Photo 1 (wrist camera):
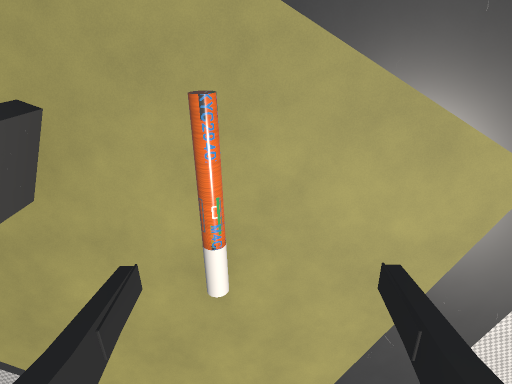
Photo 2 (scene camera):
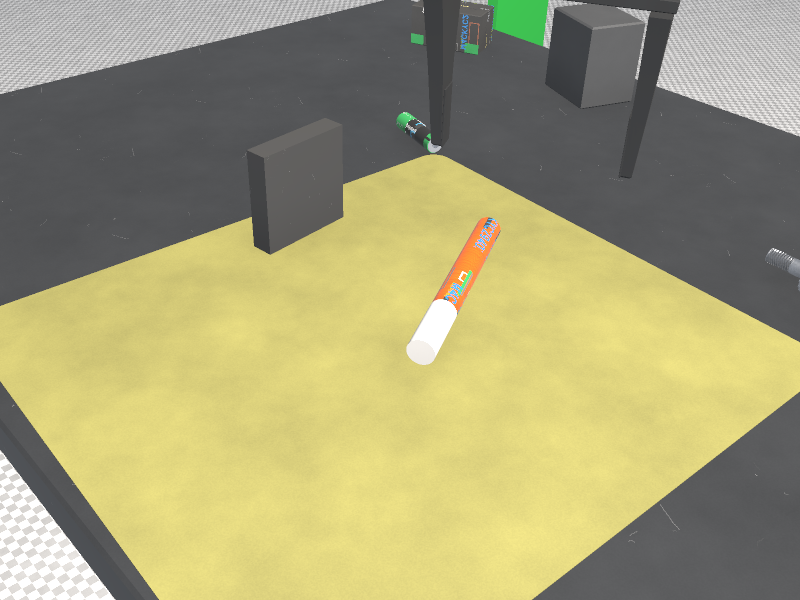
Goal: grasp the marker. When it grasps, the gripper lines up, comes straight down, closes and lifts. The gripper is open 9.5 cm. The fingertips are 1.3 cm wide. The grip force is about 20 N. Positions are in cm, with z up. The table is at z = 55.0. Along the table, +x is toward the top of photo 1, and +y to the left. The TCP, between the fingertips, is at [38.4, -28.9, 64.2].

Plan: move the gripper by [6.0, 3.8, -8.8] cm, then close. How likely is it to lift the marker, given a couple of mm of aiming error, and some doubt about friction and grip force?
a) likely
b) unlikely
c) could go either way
a

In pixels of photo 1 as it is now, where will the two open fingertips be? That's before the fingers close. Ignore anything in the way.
[111, 93] and [277, 89]

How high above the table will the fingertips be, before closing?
0.4 cm
